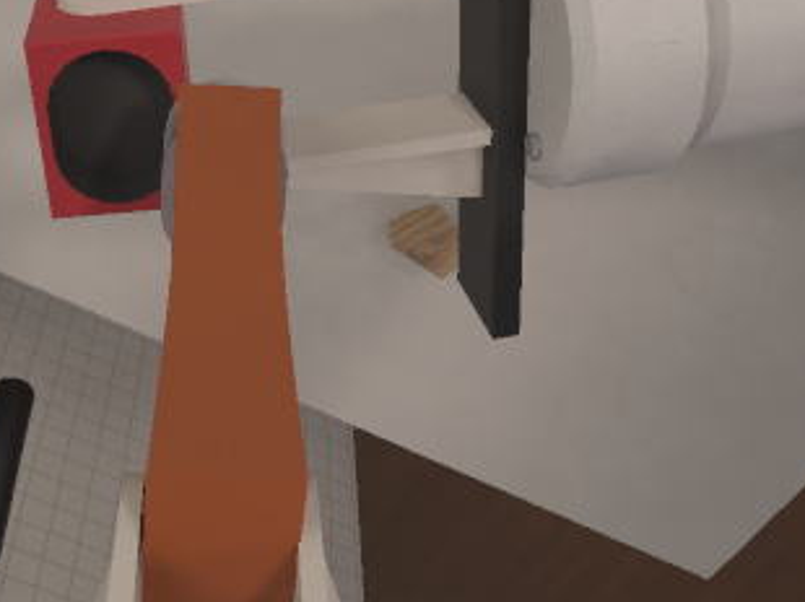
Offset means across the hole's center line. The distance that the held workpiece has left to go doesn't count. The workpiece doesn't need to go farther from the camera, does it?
No, it doesn't.
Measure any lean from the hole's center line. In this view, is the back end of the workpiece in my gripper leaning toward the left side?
Yes
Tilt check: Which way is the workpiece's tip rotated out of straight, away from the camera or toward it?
The tip is rotated 4° toward the camera.
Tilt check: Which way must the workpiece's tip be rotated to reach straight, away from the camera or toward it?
The tip must be rotated 4° away from the camera.
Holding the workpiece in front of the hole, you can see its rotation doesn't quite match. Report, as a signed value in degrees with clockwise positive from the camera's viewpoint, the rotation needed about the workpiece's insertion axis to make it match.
-7 degrees
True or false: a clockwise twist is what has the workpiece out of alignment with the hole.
True
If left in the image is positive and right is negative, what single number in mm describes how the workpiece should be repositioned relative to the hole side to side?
+18 mm
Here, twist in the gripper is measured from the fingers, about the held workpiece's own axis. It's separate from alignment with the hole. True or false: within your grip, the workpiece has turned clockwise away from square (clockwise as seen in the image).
True
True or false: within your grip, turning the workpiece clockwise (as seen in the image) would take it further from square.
True
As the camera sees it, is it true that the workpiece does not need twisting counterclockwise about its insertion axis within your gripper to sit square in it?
No
